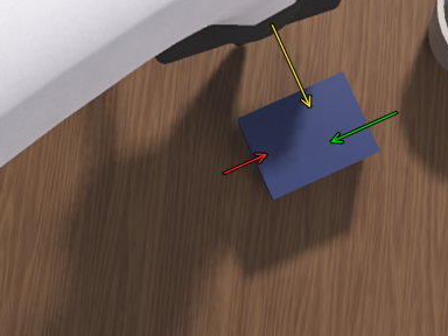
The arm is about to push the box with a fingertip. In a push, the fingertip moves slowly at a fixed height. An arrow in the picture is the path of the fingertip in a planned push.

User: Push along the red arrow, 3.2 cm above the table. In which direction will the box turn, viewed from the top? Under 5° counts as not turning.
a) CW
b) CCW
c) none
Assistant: c
